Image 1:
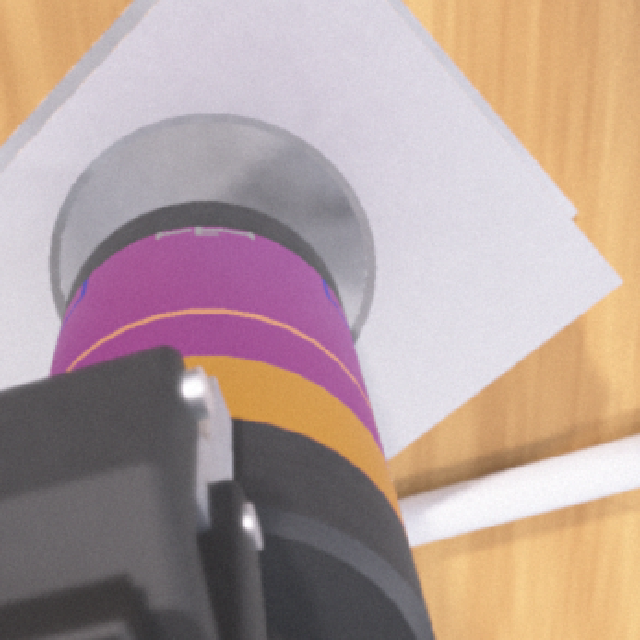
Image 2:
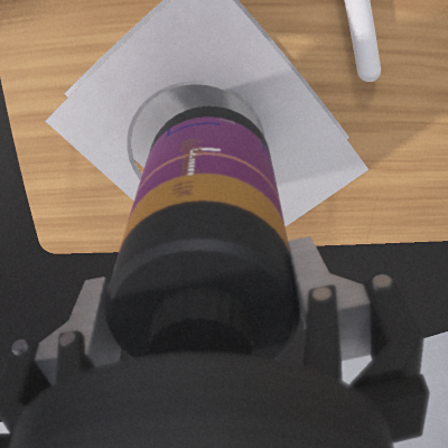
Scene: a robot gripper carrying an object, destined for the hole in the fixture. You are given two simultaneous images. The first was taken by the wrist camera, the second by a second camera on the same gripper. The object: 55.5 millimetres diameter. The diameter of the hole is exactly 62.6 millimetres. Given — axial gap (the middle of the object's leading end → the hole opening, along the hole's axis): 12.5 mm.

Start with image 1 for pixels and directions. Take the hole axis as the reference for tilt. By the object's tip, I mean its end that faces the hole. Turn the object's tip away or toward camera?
toward
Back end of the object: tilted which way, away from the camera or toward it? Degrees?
Toward the camera, 3°
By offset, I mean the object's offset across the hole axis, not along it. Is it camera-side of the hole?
No.
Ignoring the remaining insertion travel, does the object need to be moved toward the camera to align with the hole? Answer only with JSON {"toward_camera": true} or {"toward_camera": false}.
{"toward_camera": true}
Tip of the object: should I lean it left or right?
Right.
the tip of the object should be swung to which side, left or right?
right
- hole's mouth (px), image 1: (212, 278)
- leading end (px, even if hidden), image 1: (204, 335)
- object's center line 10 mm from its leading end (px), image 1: (204, 357)
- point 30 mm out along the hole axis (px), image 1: (208, 346)
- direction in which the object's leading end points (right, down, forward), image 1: [-0.02, -0.54, 0.84]
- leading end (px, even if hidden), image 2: (209, 162)
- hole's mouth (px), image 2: (195, 146)
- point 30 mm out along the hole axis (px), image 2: (195, 177)
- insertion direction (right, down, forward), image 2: [0.00, -0.58, 0.81]
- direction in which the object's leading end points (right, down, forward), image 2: [0.04, -0.55, 0.83]
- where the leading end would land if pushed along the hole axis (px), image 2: (209, 150)
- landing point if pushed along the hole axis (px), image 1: (206, 308)
